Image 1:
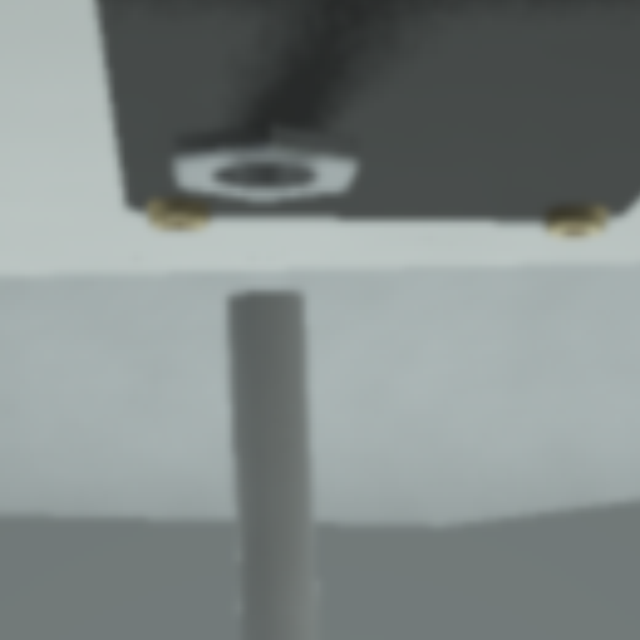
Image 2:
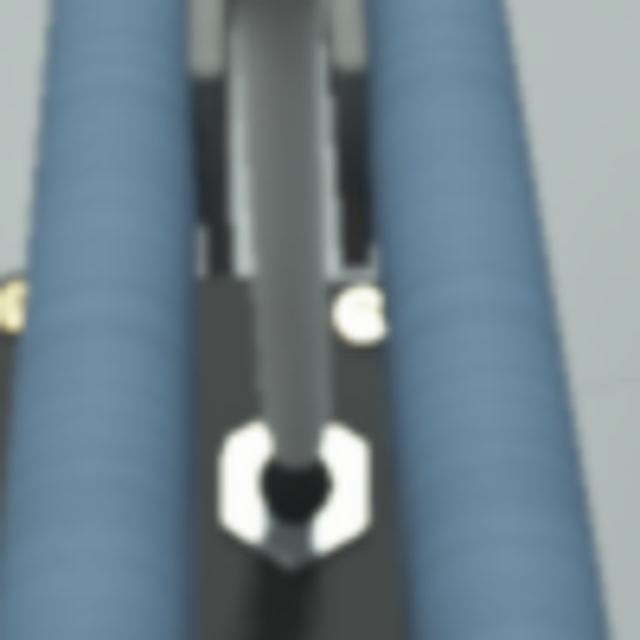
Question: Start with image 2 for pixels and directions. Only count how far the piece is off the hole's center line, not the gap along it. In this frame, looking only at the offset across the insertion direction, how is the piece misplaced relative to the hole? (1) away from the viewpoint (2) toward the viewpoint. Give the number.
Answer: 1
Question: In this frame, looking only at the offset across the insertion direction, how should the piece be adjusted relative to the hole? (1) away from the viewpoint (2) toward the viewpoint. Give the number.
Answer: 2
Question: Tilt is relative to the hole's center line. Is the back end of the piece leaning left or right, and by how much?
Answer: Left, 2°
